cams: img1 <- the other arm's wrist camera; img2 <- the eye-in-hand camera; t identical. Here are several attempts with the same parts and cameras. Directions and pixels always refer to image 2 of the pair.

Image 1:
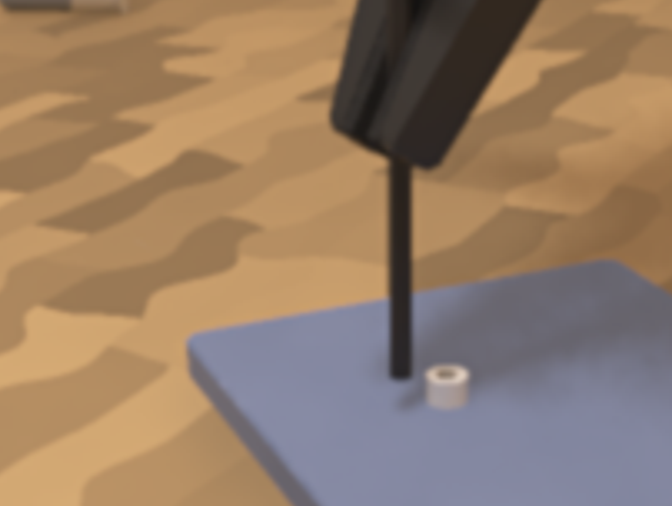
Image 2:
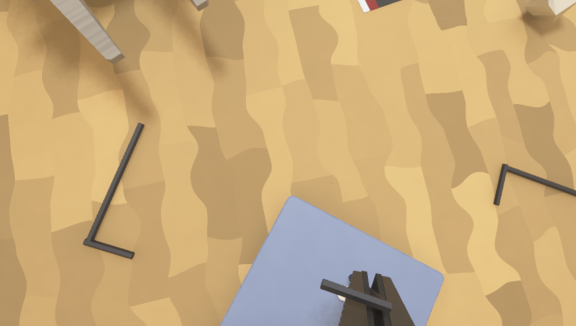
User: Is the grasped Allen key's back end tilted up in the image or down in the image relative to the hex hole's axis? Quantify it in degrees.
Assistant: Down, 2 degrees

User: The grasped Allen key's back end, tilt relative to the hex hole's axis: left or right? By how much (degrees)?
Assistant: 0 degrees

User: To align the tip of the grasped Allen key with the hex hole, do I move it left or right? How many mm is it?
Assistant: Left, 3 mm

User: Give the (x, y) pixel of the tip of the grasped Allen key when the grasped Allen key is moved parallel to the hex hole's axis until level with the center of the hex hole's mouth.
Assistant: (351, 277)

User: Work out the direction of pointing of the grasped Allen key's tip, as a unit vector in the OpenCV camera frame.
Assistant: [-0.12, 0.19, 0.97]

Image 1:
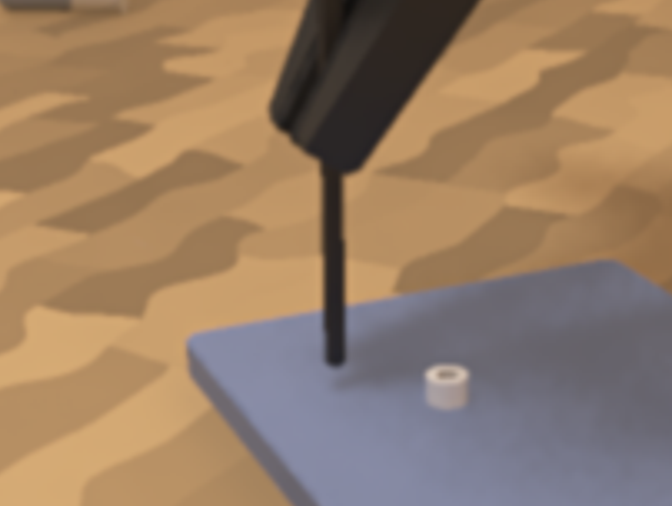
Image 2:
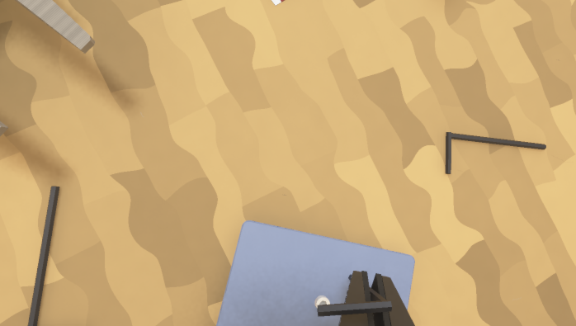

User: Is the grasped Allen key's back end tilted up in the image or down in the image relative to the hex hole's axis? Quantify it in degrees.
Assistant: Up, 1 degree

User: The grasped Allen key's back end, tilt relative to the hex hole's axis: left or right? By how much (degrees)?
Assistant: Left, 5 degrees

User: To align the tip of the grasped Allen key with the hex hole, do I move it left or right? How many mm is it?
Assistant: Left, 14 mm

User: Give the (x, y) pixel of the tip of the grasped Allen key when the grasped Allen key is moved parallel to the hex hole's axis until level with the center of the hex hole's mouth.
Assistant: (351, 277)

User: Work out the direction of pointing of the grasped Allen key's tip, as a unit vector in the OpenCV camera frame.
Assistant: [-0.12, 0.19, 0.97]
